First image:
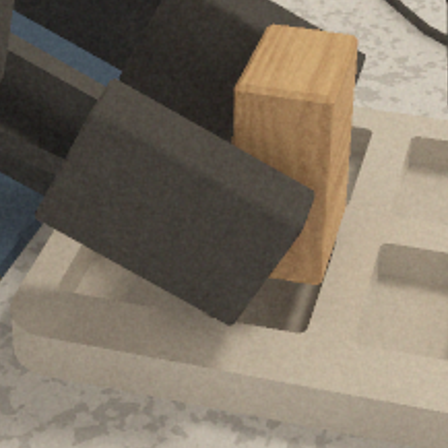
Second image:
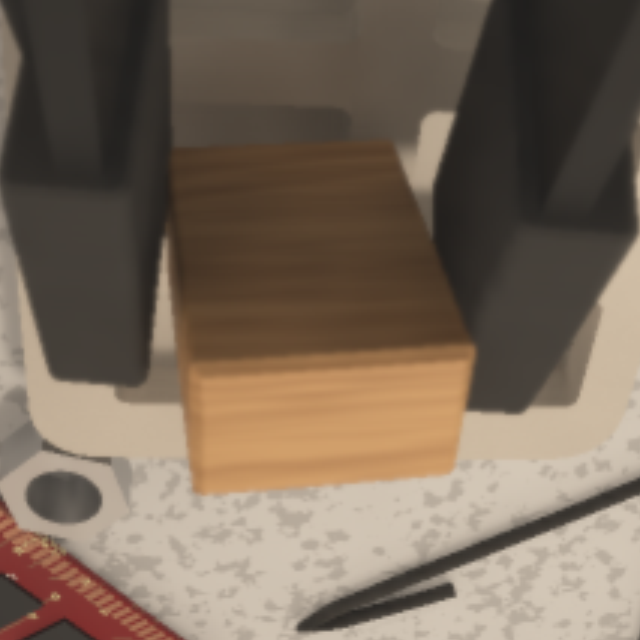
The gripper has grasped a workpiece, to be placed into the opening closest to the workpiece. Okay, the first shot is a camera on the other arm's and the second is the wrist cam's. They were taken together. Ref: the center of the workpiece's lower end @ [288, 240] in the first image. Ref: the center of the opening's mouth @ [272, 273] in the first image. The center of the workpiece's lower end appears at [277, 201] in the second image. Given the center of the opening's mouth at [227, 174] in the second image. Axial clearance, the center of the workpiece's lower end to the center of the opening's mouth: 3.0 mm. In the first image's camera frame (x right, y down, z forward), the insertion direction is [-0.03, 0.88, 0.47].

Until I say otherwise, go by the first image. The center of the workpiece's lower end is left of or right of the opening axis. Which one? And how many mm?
right, 3 mm

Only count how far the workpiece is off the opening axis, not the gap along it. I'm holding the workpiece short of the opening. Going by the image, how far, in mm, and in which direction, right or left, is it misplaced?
3 mm, right

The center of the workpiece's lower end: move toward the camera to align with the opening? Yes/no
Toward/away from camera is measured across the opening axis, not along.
yes

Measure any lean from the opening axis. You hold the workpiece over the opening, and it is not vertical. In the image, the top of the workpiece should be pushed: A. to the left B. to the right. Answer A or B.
A

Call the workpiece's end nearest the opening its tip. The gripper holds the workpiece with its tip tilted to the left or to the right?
The tip is tilted to the left.

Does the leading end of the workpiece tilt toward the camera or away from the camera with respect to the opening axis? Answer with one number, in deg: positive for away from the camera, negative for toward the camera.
-5

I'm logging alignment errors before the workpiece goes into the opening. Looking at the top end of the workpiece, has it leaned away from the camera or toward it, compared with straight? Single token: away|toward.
away
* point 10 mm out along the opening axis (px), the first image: [273, 226]
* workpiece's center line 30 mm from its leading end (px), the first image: [297, 86]
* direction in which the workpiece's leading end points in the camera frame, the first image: [-0.06, 0.92, 0.39]
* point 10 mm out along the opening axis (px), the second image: [227, 226]
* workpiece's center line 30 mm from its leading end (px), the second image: [322, 389]
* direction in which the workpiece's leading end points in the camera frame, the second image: [-0.19, -0.60, 0.77]
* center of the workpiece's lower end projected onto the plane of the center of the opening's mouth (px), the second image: [276, 186]
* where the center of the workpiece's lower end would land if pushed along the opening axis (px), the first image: [288, 254]

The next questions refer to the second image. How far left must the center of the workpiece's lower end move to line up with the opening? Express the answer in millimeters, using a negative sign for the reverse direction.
+5

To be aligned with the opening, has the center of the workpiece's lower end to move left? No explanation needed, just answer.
yes
